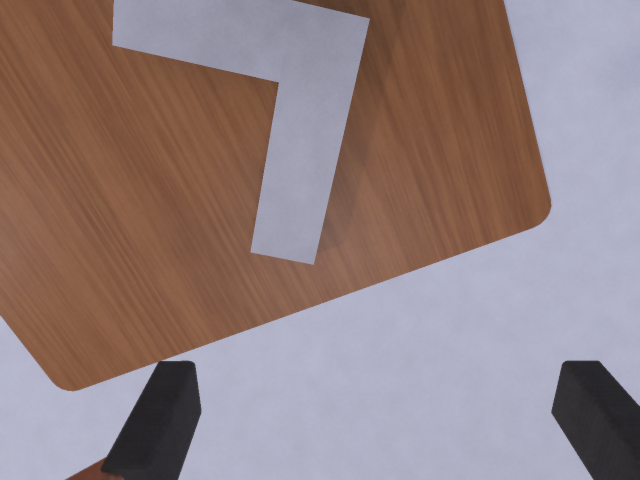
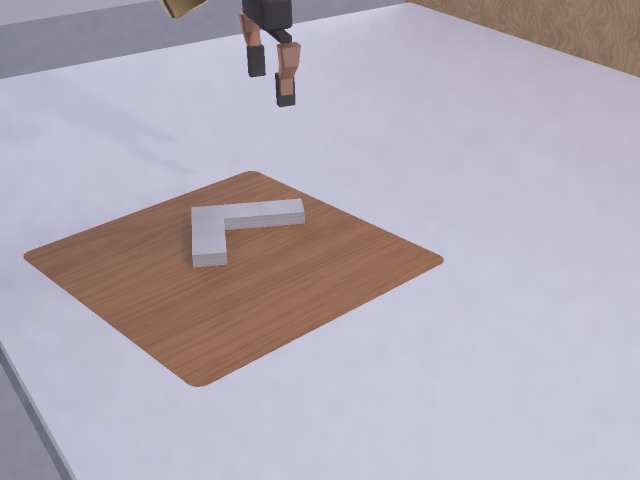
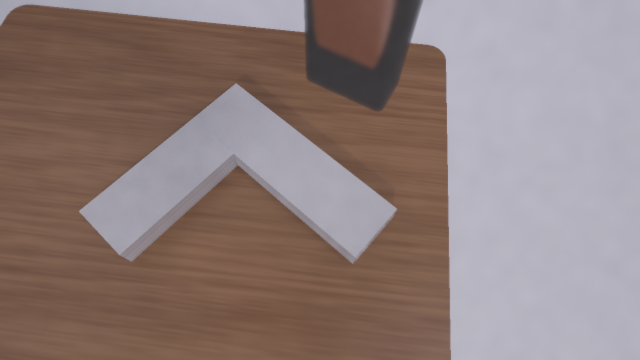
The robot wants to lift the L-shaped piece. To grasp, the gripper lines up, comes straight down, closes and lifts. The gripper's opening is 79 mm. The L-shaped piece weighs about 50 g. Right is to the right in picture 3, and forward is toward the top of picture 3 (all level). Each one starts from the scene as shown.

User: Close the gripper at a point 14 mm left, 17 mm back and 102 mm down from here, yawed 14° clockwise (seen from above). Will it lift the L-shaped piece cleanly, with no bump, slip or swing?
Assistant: No

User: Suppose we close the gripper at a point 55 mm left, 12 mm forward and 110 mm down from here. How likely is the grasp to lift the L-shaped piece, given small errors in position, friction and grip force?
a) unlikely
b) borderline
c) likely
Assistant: c

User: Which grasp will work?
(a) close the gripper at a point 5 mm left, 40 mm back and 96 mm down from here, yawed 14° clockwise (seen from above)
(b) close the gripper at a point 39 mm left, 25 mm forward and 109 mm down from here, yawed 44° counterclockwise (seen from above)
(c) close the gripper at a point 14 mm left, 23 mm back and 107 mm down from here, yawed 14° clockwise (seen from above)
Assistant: (c)

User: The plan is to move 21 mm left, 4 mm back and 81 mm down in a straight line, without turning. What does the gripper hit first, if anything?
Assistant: Nothing

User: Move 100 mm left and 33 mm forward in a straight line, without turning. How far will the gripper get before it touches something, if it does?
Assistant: All the way

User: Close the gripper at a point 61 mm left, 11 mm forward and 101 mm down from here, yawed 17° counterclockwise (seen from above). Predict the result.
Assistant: The fingers miss it, and close on air.
